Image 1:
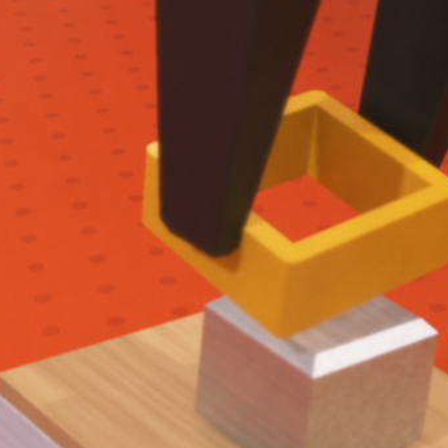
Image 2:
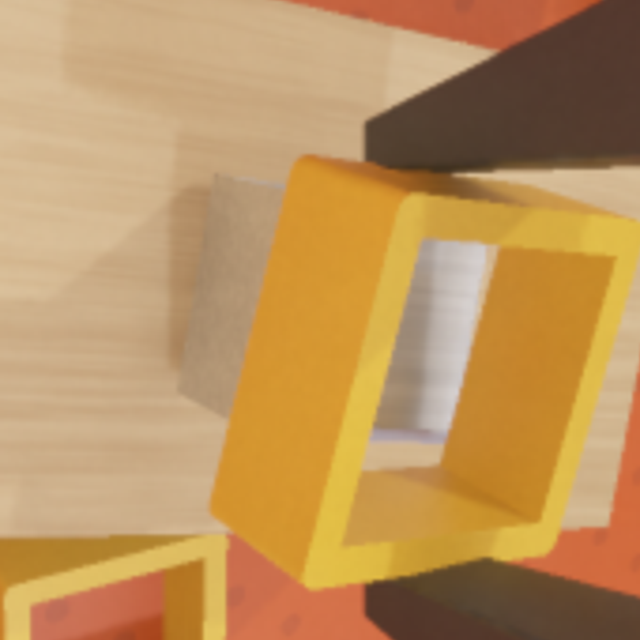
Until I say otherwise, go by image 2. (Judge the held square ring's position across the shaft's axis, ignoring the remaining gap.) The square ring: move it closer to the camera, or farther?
Farther

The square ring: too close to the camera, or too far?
Too close

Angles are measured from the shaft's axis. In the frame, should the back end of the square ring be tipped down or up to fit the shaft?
up

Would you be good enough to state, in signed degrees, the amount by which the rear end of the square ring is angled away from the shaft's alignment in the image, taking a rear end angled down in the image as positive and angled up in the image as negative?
+5°

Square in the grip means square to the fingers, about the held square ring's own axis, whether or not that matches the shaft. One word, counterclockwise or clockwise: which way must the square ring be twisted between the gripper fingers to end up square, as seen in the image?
counterclockwise

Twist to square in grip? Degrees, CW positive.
-4°

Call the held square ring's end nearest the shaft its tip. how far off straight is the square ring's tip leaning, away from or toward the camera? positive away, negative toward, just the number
-10°
